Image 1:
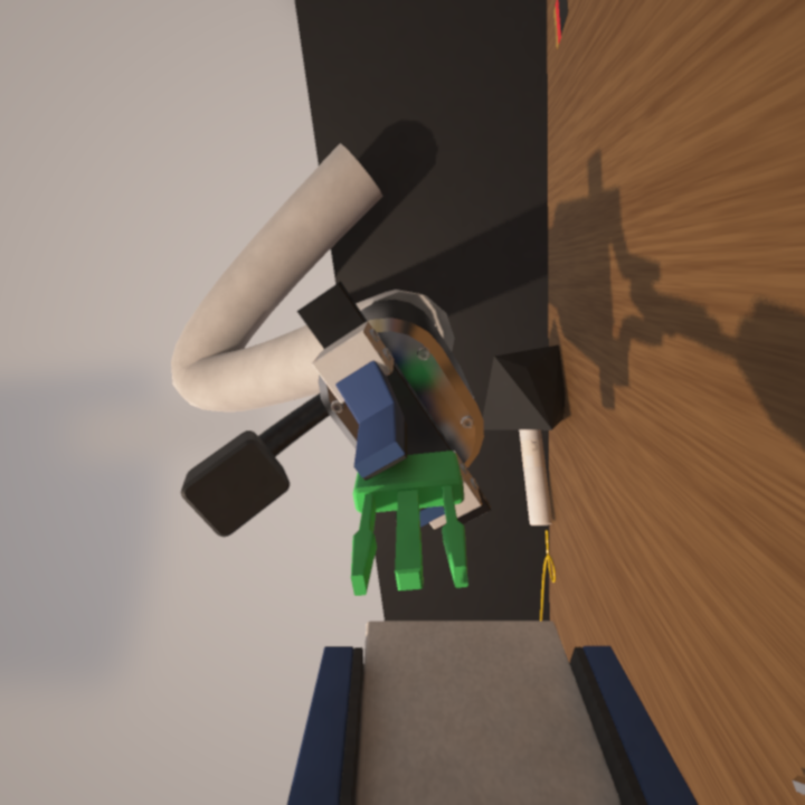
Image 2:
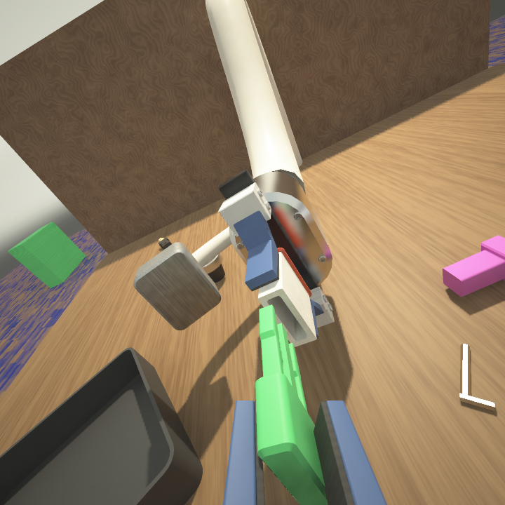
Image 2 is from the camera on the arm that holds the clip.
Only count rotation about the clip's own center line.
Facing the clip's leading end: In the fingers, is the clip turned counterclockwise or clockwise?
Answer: clockwise
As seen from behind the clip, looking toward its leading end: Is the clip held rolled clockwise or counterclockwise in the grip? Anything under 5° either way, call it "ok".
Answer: counterclockwise
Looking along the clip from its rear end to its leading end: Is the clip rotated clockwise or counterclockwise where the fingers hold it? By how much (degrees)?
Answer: 25.8° counterclockwise
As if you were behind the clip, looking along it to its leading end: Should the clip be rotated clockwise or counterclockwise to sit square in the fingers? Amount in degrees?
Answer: 25.8° clockwise
